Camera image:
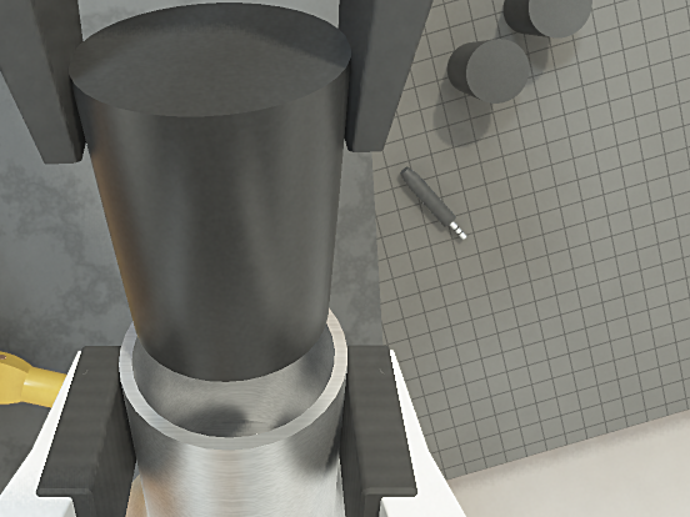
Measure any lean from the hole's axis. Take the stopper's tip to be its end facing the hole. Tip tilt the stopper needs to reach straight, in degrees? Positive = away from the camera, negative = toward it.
+3°

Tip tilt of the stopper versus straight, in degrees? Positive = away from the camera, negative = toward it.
-3°

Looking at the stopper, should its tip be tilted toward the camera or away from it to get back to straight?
away
